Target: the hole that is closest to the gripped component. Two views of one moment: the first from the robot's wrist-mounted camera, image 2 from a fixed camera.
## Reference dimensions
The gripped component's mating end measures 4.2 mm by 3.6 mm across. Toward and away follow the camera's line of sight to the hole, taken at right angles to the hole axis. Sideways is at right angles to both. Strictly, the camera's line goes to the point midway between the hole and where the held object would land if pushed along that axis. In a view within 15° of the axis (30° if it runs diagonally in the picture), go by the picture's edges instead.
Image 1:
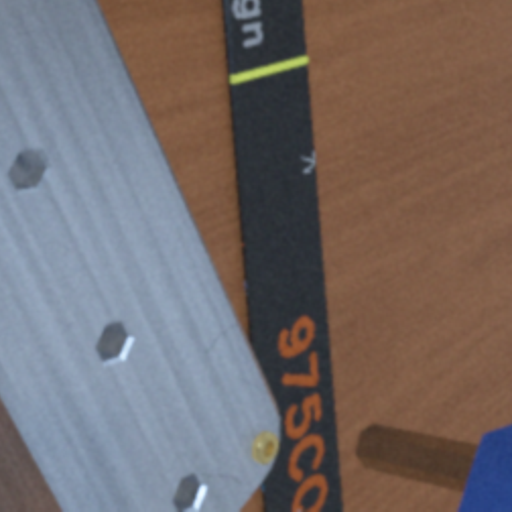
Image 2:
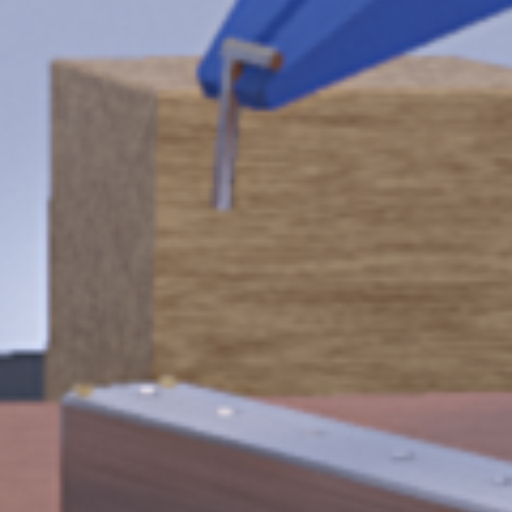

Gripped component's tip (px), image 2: [220, 208]
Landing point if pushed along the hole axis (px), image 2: [216, 410]
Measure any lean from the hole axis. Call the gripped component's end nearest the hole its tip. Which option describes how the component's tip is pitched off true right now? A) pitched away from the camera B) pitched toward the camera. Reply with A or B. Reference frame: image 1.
A
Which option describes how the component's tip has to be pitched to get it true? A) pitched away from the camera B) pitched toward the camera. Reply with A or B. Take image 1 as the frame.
B
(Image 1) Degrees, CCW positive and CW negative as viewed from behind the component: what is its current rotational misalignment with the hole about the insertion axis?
8°
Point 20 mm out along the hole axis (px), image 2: [229, 310]
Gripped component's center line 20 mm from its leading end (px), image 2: [230, 107]
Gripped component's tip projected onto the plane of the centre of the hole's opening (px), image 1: [125, 359]
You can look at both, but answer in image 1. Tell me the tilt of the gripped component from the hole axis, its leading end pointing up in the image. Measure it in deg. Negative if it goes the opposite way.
-5
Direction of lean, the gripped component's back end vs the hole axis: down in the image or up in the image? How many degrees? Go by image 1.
5° up
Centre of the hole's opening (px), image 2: [227, 412]
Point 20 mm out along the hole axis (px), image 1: [224, 379]
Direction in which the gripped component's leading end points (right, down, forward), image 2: [-0.06, 0.97, 0.24]
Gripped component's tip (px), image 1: [367, 445]
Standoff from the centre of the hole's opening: 39.8 mm
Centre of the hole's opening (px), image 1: [114, 342]
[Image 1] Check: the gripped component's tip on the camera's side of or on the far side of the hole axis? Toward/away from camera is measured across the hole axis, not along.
Far side
